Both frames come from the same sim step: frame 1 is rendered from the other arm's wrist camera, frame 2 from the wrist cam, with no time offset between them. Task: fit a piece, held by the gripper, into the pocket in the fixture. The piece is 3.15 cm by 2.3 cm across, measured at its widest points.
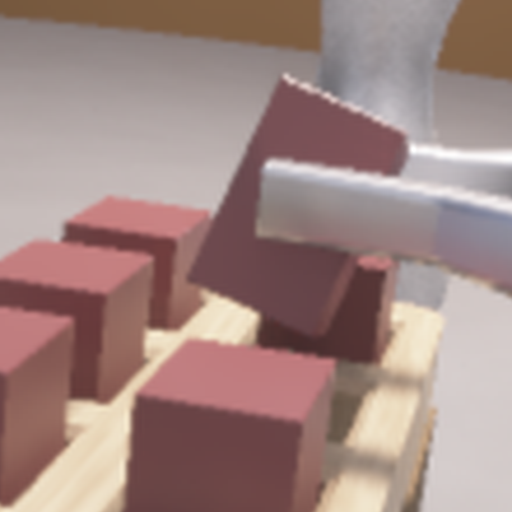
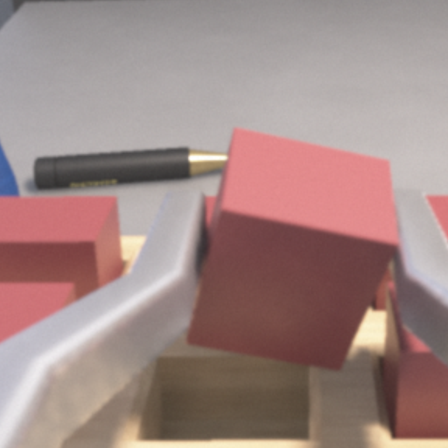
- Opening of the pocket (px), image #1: [284, 399]
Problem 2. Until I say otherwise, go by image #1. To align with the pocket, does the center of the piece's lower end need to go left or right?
Right
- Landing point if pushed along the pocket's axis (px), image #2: [267, 362]
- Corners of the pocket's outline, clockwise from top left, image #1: [232, 362], [368, 385], [343, 441], [191, 415]
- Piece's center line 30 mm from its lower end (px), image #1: [330, 154]
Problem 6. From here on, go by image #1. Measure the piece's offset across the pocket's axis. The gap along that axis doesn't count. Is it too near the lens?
No
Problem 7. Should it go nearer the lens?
Yes
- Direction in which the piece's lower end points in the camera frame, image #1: [-0.43, 0.90, 0.12]
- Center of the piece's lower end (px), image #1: [257, 310]
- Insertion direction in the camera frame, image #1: [-0.16, 0.91, 0.37]
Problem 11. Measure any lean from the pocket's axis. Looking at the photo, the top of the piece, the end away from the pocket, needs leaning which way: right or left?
left
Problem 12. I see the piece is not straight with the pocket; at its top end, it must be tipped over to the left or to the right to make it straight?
It must be tipped to the left.
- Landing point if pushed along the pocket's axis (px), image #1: [249, 380]
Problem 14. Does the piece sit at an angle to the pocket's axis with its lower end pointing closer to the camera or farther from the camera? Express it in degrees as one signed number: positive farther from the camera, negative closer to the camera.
-12
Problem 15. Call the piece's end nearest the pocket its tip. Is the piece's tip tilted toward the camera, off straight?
Yes.
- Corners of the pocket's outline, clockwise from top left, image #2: [157, 348], [309, 348], [311, 432], [134, 433]
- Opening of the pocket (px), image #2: [228, 387]
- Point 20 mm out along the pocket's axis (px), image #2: [225, 305]
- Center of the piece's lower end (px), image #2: [266, 312]
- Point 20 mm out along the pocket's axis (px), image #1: [299, 287]
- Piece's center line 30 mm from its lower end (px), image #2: [302, 211]
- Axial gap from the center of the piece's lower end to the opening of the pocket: 12.8 mm
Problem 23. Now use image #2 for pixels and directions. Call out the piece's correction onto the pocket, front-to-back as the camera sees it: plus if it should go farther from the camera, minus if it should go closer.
-7.1 mm
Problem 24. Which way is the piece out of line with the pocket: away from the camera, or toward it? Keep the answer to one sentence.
It is out of line away from the camera.
